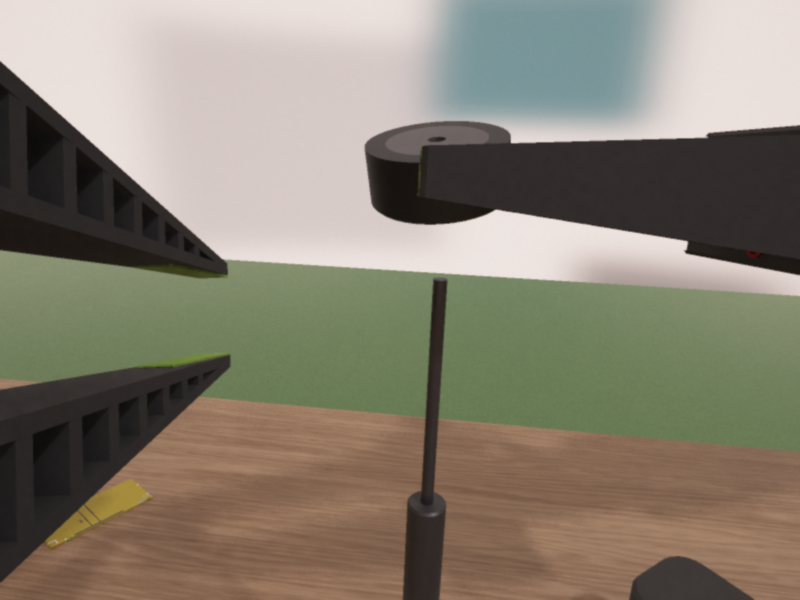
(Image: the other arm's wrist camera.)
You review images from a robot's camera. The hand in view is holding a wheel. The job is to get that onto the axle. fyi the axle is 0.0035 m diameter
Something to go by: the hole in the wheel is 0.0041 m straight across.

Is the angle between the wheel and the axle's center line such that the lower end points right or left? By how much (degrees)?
right, 6°

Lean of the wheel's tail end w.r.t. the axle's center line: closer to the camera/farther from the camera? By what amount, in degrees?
closer, 17°

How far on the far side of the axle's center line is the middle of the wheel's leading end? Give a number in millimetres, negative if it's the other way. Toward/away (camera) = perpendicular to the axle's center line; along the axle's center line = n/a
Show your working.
Lower end at (439, 197), axle at (440, 279)
Gap along the axis ≈ 19.4 mm
Pushed straight on, it lands at (434, 280)
Its miss has a component of 1.3 px closer to the camera
Scale that way ≈ 1.0 px/mm
Offset = 1.3 / 1.0 = 1.3 mm
Answer: -1.3

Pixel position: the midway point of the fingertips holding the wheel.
(396, 171)

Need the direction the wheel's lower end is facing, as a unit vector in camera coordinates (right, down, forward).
[0.09, 0.84, 0.53]

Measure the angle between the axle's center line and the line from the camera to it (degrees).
76°

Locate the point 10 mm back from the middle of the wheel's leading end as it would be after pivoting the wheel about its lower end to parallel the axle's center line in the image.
(442, 152)
